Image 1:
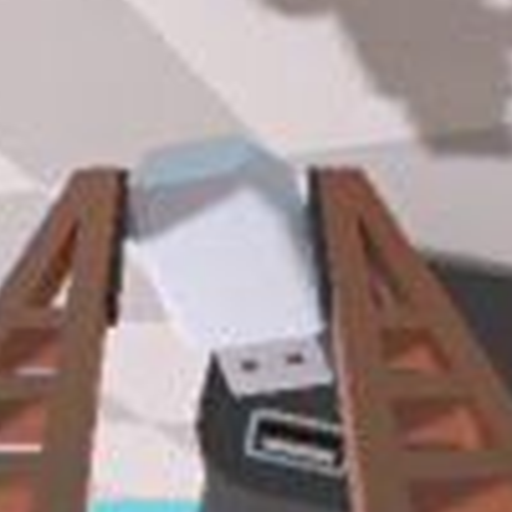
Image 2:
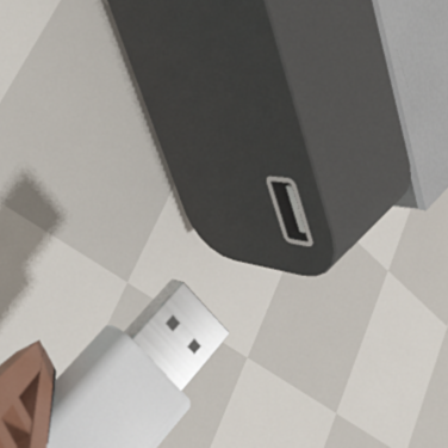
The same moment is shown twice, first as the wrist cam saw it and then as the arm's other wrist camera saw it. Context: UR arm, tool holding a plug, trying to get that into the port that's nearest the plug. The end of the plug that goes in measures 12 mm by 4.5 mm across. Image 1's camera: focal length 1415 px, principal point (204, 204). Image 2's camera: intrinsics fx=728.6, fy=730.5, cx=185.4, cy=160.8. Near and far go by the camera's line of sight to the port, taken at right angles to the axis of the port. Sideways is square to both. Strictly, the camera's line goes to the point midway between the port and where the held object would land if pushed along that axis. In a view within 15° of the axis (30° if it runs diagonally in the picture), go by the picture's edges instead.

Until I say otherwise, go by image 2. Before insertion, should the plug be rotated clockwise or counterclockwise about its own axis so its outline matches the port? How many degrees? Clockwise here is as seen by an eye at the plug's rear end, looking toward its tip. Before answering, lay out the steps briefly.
Across its tip, its midline runs from (177, 279) to (224, 330)
Matched to the port, that would run from (182, 281) to (219, 328)
So it's rolled about 15° counterclockwise
=> Clockwise, 15°
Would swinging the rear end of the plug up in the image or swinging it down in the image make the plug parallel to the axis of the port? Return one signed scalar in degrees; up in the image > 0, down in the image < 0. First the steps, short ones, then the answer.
Tip at (201, 305)
20 mm back along its center line: (114, 404)
If it were straight, that would be at (109, 386)
The difference has a component of 17.4 px down in the image
At about 6.91 px/mm, that's 17.4 / 6.91 = 2.5 mm
Its rear end leans asin(2.5 / 20) = 7° that way, so its tip points up in the image
=> 7
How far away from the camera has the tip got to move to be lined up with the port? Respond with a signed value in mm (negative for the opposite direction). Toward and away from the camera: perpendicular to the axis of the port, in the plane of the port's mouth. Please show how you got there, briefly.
Image 2: tip at (201, 305), port at (289, 211)
Image 1: tip at (284, 374), port at (300, 442)
Let g be the gap along the axis, d the offset away from image 2's camera, and s the offset downward in image 2
s ≈ 2.1 mm
In image 2 it looks 20.4 mm out along the axis: 0.78 g + 0.63 d - 0.01 s = 20.4
In image 1 it looks 7.8 mm out along the axis: 0.34 g + 0.86 d - 0.37 s = 7.8
Solving: g = 26.6 mm, d = -0.6 mm
=> 0.6
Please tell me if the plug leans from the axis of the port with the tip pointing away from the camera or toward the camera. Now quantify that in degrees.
Toward, 17°
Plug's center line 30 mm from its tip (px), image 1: (213, 209)
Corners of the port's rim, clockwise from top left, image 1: (259, 415), (349, 434), (342, 469), (250, 449)
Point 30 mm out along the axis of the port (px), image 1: (299, 353)
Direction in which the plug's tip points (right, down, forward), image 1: [0.28, 0.65, 0.71]
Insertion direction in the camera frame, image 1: [0.06, 0.49, 0.87]
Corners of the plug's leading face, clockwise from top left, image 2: (171, 277), (183, 280), (230, 333), (217, 328)
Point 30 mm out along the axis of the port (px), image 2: (177, 308)
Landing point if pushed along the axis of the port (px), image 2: (298, 219)
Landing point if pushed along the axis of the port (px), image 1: (287, 450)
